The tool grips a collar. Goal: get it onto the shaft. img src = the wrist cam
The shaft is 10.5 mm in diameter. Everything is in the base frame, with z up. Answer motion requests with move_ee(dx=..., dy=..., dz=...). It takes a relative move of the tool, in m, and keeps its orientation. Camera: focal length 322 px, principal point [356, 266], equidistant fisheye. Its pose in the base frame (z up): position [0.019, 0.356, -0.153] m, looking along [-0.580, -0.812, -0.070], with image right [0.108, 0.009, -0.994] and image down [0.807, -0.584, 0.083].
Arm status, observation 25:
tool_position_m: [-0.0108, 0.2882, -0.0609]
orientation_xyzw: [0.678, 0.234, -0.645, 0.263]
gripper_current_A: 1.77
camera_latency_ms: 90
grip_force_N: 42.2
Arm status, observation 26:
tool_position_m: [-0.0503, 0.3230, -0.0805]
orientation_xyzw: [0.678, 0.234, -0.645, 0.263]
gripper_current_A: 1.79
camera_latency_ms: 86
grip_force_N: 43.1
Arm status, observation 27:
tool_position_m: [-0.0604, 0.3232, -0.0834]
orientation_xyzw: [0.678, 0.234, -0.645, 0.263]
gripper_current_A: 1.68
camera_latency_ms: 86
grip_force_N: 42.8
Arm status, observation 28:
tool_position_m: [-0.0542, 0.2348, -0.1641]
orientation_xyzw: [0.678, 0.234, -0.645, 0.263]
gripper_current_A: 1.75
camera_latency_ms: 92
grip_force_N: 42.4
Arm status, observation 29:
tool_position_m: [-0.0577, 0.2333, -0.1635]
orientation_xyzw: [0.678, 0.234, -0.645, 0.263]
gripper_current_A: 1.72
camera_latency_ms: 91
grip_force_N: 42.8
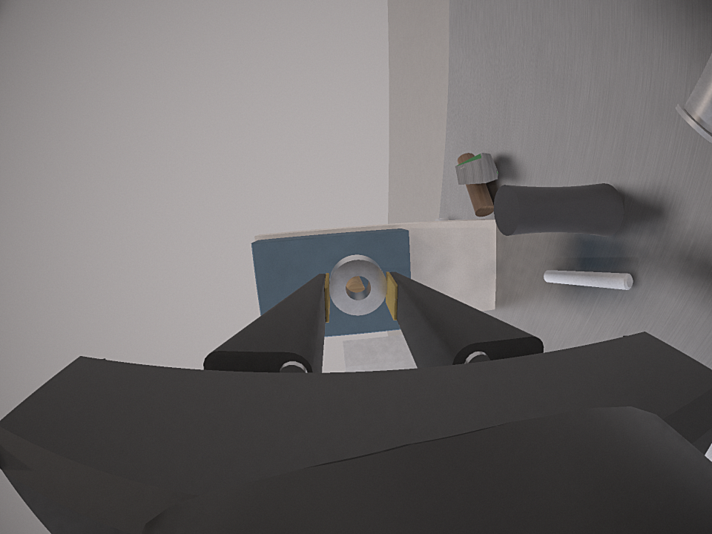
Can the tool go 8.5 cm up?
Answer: move_ee(dx=0.0000, dy=0.0000, dz=0.0850)

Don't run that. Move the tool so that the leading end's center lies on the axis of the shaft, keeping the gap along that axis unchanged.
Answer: move_ee(dx=0.0060, dy=-0.0062, dz=0.0002)

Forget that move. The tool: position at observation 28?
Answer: [-0.0542, 0.2348, -0.1641]

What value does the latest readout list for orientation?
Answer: [0.678, 0.234, -0.645, 0.263]
